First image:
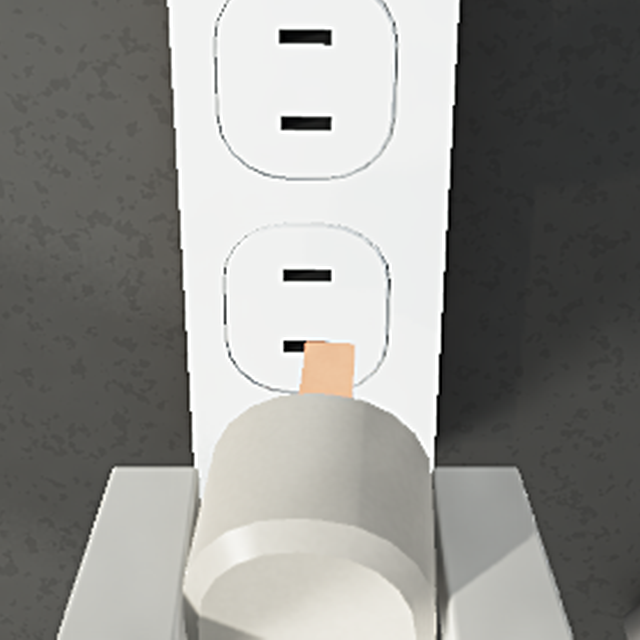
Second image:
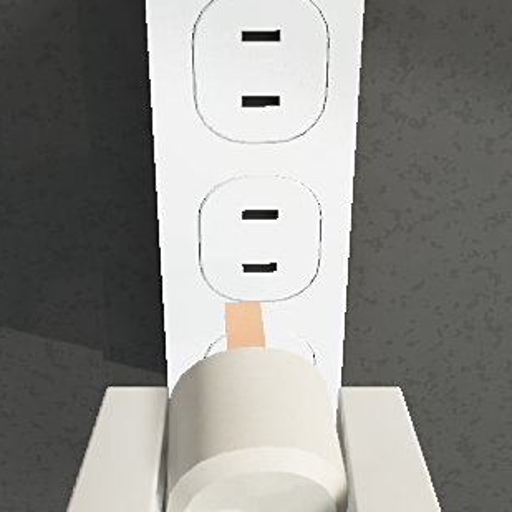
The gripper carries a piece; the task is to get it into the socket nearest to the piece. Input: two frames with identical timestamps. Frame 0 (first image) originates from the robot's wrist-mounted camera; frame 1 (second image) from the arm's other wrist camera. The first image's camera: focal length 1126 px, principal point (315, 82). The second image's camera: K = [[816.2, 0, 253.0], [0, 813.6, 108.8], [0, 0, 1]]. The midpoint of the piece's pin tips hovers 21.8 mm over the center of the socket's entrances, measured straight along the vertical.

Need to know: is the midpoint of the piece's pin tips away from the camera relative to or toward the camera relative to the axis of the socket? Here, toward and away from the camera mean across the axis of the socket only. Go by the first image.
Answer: Toward
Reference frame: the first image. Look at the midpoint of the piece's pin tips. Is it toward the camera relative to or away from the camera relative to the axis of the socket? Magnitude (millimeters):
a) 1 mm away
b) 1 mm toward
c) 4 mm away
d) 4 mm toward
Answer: d
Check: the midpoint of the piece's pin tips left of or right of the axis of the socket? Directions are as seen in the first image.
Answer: Right
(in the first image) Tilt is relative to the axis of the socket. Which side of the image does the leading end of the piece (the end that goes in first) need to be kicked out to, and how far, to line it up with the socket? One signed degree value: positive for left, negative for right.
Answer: 3°
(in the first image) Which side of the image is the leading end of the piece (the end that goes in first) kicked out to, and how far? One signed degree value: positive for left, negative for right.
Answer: -3°
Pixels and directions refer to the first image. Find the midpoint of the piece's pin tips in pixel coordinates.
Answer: (330, 386)
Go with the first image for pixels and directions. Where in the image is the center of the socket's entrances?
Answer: (306, 311)
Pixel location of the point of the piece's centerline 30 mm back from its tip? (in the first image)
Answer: (312, 570)
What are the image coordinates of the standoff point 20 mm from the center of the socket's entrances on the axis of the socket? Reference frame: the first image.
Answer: (301, 402)
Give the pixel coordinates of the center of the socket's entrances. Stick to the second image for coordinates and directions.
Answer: (259, 241)
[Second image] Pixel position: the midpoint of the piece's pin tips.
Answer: (242, 331)
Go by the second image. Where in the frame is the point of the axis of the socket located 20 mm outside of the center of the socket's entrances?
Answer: (263, 306)
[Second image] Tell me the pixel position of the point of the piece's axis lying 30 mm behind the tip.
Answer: (255, 474)
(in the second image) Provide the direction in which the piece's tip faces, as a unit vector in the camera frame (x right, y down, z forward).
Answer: [-0.07, -0.45, 0.89]
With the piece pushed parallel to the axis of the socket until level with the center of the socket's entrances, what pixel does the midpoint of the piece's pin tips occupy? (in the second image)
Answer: (240, 258)
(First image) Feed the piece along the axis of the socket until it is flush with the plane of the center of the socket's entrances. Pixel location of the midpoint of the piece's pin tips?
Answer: (332, 289)
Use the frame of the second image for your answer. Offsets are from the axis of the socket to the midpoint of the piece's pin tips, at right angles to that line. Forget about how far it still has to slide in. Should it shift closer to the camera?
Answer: Yes
